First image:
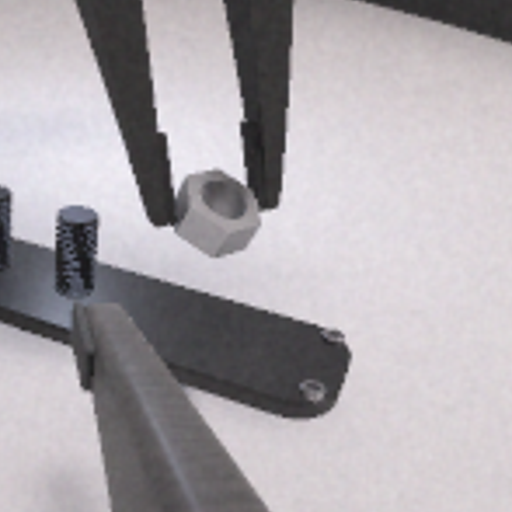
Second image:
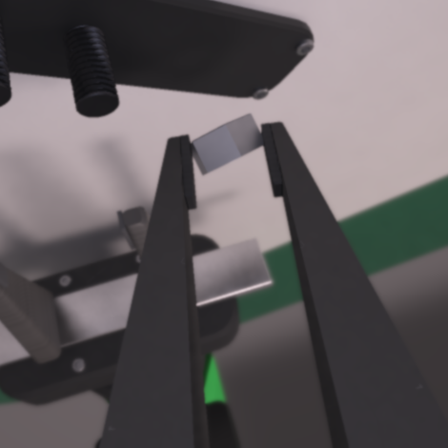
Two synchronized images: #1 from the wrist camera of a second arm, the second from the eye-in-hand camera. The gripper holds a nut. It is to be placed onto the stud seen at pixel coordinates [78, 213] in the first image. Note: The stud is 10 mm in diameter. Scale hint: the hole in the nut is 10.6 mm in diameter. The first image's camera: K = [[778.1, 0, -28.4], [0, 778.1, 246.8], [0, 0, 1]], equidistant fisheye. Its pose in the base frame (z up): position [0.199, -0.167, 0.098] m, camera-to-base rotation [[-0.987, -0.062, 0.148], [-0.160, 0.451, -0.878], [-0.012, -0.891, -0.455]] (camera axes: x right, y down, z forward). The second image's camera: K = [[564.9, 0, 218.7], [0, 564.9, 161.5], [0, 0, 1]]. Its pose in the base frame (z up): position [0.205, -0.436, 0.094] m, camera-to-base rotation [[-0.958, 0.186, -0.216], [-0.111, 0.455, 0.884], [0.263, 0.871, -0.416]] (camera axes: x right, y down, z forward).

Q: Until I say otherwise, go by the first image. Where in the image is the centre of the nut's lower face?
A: (207,226)
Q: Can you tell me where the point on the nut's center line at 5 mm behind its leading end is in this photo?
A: (217,210)
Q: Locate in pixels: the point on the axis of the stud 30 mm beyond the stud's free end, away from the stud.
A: (83,85)
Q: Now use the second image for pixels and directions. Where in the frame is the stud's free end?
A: (98,106)
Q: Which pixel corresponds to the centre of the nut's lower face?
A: (218,129)
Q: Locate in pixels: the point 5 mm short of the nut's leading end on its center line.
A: (227,147)
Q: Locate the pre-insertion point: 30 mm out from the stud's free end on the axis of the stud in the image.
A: (124,231)
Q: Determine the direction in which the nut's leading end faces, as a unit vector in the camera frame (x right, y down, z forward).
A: [-0.45, -0.90, 0.01]
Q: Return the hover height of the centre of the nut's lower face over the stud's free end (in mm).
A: 4 mm
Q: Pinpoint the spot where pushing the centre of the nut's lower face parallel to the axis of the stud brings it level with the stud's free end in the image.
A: (213,114)
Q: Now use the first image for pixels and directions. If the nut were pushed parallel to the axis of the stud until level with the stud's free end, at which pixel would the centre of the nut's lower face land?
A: (205,245)
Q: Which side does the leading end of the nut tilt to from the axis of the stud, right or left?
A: left
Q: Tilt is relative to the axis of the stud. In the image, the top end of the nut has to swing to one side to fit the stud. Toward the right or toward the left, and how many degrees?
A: Toward the left, 16°
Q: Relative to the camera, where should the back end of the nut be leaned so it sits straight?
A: Away from the camera
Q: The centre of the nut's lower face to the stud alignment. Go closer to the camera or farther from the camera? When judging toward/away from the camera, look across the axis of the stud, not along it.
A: farther
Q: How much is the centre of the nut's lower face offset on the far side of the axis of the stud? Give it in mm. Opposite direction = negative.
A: -10
